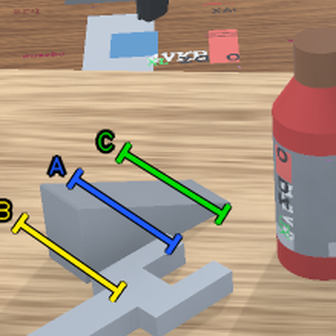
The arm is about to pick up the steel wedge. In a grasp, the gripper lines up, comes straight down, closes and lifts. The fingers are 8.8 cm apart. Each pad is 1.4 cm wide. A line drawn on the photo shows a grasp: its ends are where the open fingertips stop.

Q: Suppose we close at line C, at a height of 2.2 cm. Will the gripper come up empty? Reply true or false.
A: true
